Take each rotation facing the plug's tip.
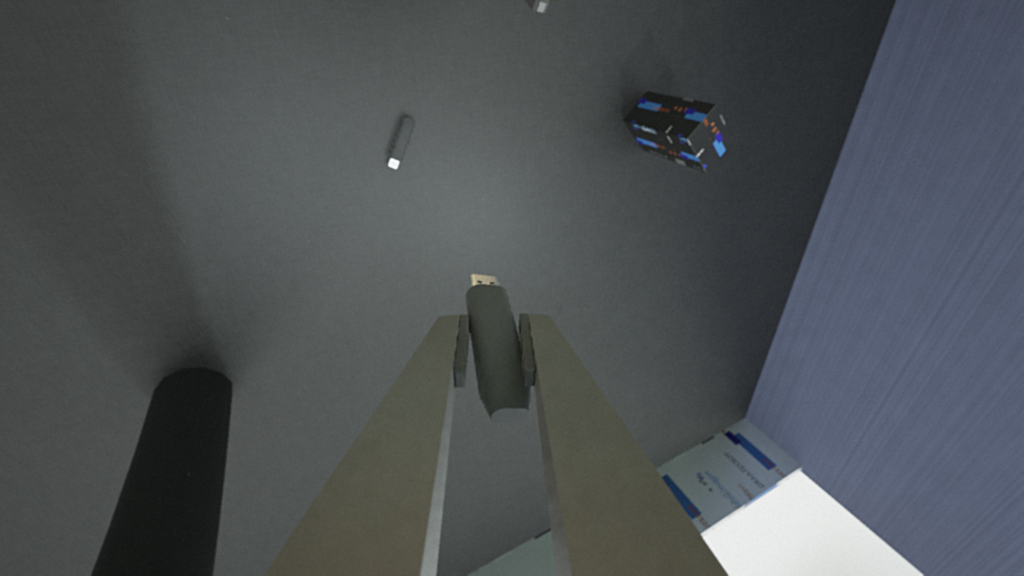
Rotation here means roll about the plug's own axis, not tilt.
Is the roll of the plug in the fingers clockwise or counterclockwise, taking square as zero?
counterclockwise
